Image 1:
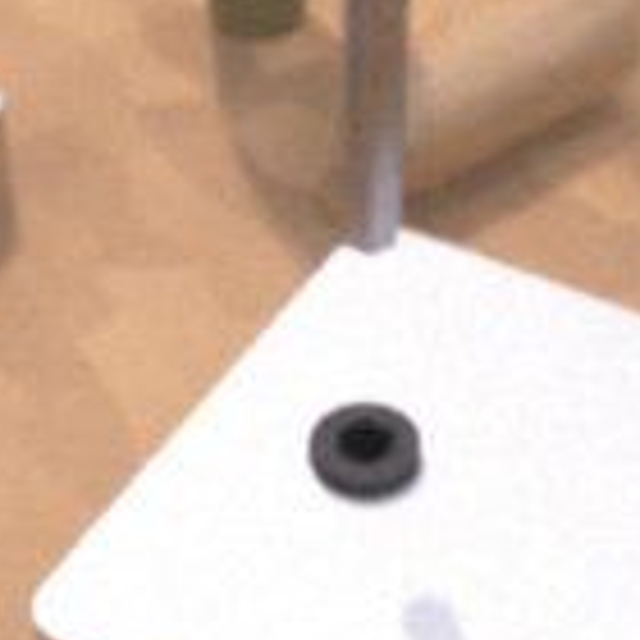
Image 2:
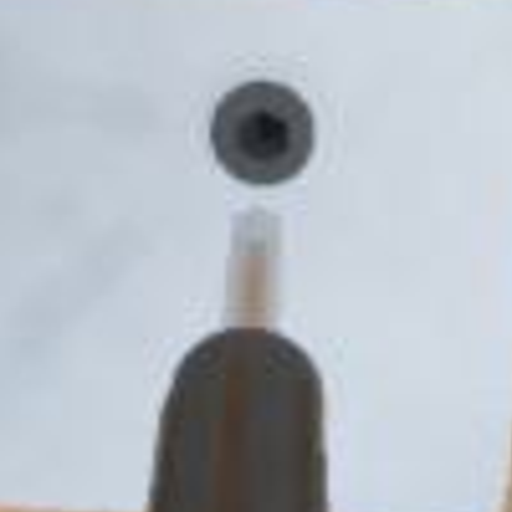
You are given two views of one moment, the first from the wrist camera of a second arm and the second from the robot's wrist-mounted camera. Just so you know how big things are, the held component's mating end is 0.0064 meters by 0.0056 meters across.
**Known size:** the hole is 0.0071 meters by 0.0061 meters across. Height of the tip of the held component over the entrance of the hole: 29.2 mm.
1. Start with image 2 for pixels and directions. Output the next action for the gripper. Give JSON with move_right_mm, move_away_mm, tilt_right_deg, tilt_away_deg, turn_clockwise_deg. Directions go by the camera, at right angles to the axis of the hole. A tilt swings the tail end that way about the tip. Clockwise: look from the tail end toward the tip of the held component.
{"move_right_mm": 0.0, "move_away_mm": 0.0, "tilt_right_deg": 0, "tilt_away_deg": 0, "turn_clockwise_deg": 0}
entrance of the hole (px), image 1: (365, 441)
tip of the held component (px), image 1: (369, 240)
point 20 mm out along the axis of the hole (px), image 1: (368, 307)
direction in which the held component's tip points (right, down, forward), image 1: [-0.01, 0.71, 0.70]
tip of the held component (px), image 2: (257, 230)
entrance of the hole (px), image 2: (262, 137)
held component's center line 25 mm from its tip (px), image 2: (251, 328)
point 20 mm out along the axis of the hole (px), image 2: (259, 199)
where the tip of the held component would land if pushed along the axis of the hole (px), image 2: (262, 137)
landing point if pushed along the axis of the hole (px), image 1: (365, 441)
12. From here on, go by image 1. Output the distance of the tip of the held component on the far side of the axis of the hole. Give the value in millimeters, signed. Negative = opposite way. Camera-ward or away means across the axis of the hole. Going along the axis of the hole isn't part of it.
0.0
